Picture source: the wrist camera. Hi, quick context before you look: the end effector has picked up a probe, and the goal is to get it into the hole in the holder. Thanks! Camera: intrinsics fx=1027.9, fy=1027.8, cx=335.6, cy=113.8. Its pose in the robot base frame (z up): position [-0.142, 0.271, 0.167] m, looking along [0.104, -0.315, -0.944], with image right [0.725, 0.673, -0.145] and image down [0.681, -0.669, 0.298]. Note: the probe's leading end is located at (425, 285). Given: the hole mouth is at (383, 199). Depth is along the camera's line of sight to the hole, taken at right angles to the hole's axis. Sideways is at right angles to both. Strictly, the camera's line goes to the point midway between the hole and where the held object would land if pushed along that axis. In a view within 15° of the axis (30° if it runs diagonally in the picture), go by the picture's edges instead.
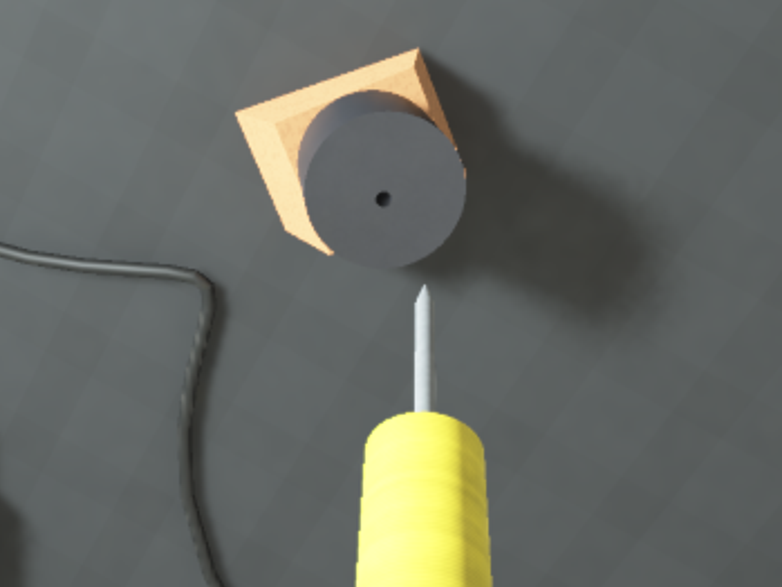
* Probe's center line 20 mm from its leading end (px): (424, 423)
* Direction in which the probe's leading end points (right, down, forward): [0.08, -0.51, 0.86]
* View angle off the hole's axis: 19°
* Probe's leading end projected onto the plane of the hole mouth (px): (382, 198)
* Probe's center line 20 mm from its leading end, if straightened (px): (464, 366)
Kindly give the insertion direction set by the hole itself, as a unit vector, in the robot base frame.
[-0.11, -0.23, -0.97]
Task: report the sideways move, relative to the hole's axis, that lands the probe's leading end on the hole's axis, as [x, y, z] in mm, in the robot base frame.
[0.1, 0.0, 0.0]
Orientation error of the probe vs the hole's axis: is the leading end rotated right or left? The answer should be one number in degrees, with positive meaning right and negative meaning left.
17
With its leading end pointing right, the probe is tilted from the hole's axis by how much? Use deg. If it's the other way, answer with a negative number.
17
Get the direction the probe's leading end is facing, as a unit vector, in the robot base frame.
[-0.20, 0.12, -0.97]
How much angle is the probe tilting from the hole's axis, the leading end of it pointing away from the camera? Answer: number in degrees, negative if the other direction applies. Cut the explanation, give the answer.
-13
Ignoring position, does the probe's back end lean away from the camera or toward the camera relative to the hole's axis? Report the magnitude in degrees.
Away, 13°
